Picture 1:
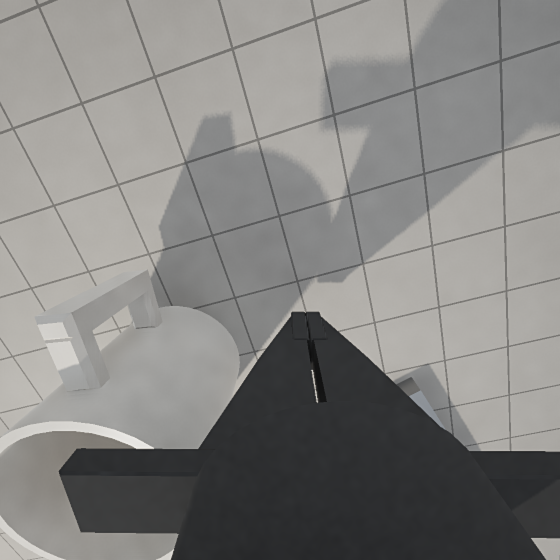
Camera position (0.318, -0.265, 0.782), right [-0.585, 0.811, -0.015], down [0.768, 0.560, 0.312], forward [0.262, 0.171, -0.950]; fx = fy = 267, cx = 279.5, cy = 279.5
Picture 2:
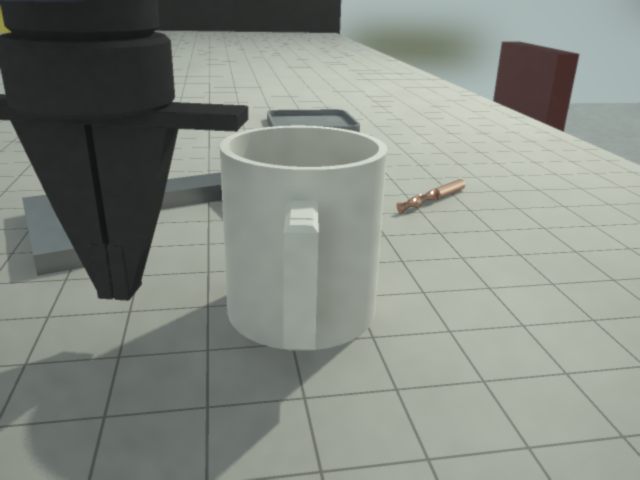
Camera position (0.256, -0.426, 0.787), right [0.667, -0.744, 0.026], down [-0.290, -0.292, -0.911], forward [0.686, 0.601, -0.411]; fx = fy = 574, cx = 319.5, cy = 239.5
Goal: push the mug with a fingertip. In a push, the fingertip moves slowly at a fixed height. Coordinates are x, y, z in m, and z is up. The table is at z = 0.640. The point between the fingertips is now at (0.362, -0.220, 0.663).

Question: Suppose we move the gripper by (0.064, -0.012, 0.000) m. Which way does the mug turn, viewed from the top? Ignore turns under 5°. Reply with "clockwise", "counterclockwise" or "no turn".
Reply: clockwise

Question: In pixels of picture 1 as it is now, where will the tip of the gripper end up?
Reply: (216, 397)
